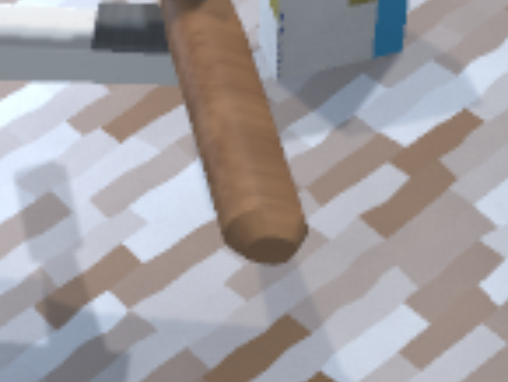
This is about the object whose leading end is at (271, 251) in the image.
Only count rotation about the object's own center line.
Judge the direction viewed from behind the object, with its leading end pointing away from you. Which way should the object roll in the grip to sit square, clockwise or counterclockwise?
clockwise
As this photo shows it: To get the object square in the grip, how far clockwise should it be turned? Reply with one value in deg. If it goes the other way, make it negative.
-30
